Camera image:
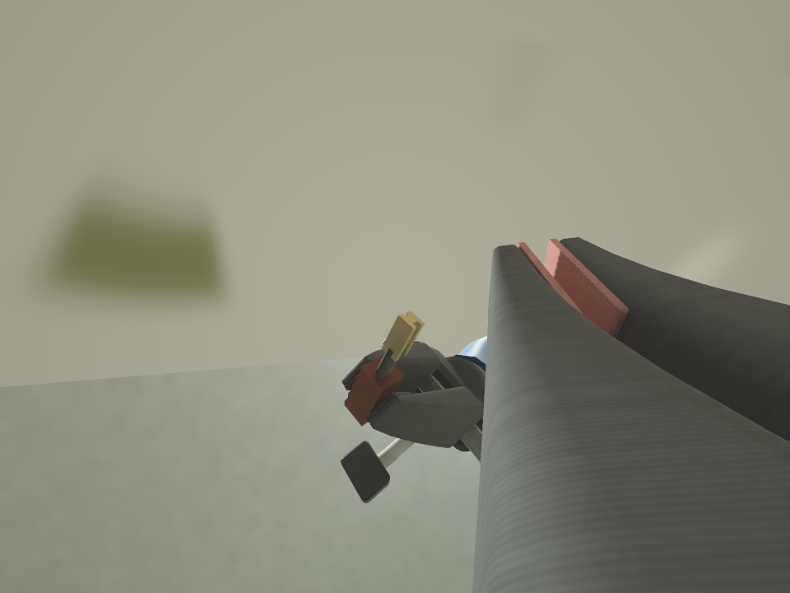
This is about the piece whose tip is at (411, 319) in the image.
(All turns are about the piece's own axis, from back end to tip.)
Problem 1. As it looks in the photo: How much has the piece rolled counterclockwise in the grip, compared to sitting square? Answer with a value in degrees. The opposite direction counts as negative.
6
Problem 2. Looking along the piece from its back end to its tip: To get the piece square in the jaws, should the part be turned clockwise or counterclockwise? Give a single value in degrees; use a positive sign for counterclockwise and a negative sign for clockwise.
6
